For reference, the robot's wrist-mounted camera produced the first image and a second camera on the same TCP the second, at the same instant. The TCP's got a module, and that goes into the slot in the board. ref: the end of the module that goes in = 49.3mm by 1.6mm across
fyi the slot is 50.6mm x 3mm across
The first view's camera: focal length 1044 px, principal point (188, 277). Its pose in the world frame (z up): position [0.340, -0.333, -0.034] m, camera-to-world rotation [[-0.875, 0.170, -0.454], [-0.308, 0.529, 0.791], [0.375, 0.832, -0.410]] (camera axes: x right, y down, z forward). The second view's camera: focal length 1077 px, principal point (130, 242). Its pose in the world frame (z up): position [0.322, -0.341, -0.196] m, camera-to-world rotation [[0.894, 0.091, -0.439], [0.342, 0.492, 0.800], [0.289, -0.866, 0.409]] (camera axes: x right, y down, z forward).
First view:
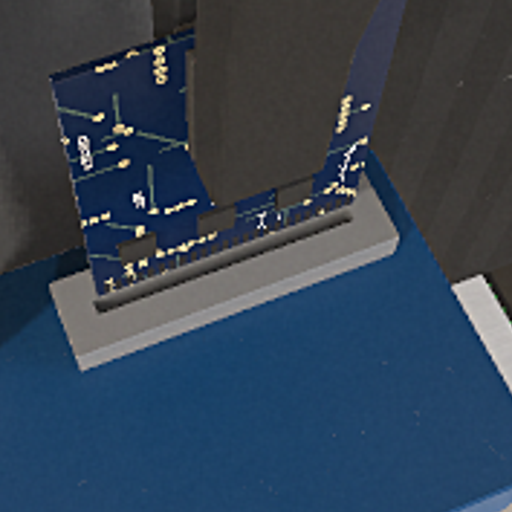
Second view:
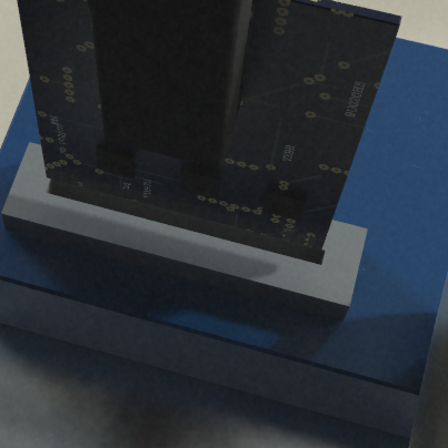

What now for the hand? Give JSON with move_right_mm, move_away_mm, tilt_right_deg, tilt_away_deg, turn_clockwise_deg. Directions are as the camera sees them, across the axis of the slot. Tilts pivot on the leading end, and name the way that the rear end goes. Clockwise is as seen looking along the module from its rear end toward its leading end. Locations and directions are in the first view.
{"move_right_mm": 0.0, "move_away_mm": -0.3, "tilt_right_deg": 0, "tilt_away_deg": 0, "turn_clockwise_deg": 0}
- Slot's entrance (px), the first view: (225, 259)
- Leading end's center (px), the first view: (226, 246)
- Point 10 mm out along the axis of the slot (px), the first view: (226, 233)
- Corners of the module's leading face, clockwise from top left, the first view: (97, 288), (346, 197), (350, 204), (100, 296)
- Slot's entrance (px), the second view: (183, 221)
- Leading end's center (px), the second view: (182, 209)
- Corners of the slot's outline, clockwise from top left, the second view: (50, 178), (325, 250), (321, 265), (45, 192)
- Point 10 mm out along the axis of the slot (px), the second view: (185, 194)
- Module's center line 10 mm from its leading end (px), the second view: (184, 181)
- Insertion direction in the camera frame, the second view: [0.01, 0.43, 0.90]
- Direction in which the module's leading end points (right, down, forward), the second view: [0.01, 0.43, 0.90]
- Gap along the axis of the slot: 5 mm
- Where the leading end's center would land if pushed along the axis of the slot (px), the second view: (182, 222)
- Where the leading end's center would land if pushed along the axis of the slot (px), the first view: (225, 258)
